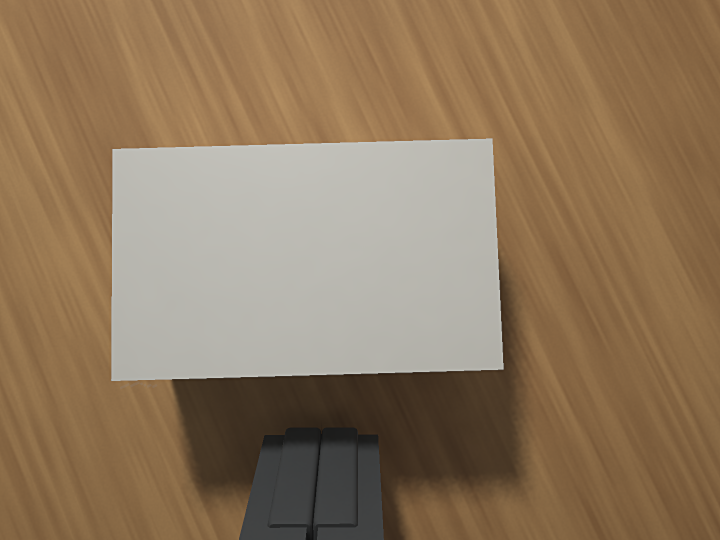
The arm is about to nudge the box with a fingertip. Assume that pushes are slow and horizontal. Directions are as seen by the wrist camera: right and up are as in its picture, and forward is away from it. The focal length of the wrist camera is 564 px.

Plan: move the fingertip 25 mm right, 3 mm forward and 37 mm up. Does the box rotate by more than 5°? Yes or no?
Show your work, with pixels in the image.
The push goes from (322, 461) to (415, 323).
In the image, it goes mostly up.
The center of mass is at (312, 264). Projected to the push's height, it's at (315, 268).
The push's line passes right of the center of mass.
Pushing up, right of the center of mass, turns it counterclockwise.
Answer: Yes
